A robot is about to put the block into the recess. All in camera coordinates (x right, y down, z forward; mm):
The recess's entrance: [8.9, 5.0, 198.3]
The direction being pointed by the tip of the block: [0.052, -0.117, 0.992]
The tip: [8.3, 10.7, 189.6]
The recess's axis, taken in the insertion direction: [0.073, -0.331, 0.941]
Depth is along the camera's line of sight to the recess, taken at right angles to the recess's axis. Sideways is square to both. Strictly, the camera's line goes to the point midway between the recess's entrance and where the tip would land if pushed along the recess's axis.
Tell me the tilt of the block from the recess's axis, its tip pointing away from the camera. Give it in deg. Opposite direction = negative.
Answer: 12.7

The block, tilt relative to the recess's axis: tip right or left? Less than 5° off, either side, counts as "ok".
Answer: ok

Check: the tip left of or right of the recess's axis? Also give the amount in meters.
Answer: 0.0003 m right

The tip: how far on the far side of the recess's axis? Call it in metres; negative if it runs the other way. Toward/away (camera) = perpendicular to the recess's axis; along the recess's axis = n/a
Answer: 0.0025
